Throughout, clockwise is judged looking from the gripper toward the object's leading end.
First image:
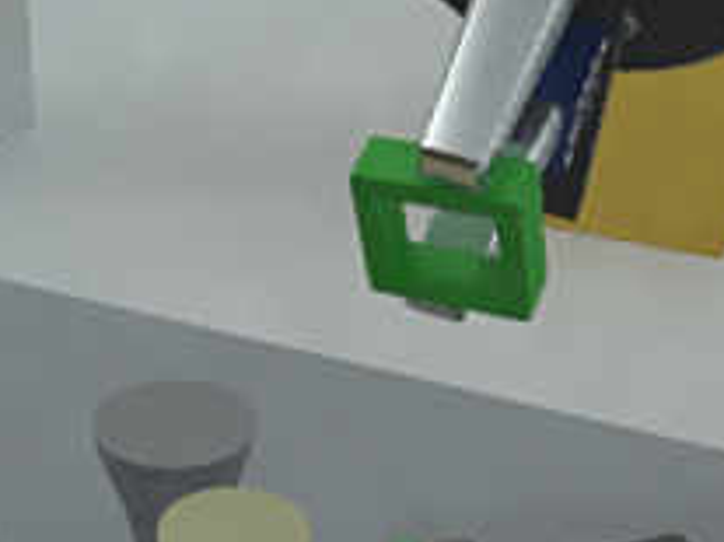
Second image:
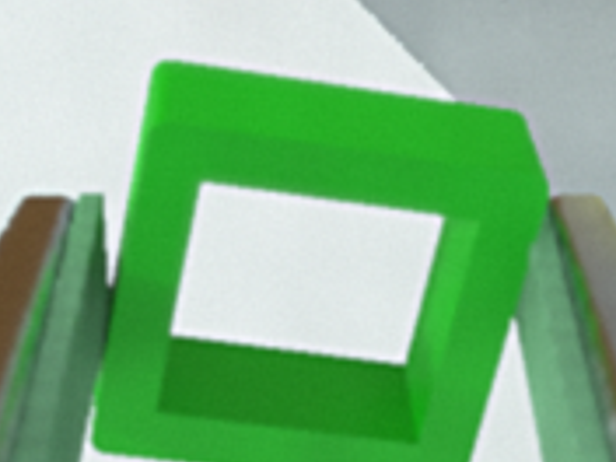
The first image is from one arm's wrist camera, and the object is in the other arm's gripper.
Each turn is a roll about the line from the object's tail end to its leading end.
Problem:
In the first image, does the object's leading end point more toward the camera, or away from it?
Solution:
toward
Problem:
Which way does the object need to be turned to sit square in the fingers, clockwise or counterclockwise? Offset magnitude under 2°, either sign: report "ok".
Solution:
counterclockwise
